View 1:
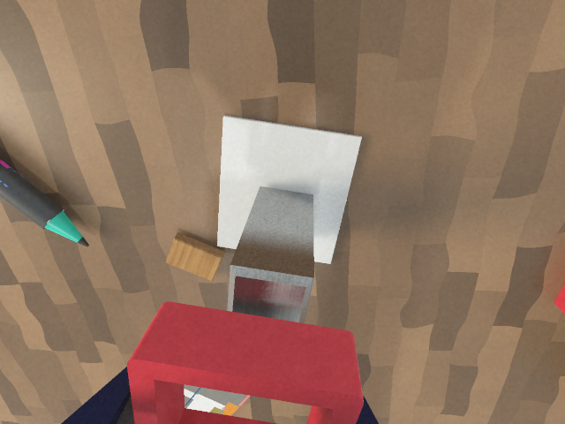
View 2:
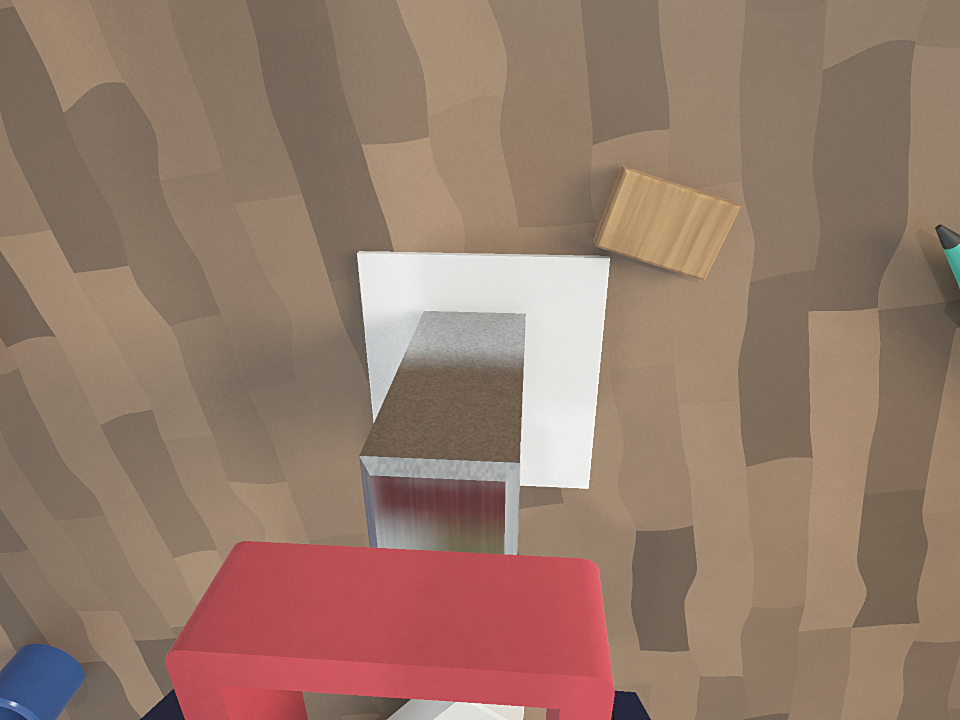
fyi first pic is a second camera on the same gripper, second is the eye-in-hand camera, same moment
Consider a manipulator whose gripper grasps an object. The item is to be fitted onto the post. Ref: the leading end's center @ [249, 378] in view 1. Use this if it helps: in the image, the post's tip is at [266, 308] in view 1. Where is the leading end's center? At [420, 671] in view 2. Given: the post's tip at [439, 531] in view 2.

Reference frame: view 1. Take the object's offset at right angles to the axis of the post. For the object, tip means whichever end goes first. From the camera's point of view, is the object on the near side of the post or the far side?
The near side.
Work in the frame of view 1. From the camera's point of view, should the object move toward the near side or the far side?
Toward the far side.
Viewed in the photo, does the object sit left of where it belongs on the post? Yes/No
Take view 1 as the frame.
Yes
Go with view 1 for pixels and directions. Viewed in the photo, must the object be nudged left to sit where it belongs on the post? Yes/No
No
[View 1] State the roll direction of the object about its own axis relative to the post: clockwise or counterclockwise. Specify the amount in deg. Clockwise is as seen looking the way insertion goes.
0°
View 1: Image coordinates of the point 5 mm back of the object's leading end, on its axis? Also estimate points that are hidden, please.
[245, 399]
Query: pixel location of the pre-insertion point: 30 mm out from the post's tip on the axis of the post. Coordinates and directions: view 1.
[249, 408]
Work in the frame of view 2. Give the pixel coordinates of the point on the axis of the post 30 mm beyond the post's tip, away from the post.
[401, 717]
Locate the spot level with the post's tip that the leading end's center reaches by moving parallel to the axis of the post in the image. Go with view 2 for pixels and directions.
[446, 535]
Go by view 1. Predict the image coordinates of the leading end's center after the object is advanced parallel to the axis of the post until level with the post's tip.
[263, 305]
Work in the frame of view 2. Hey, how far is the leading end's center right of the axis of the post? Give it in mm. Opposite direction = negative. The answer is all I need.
1.1
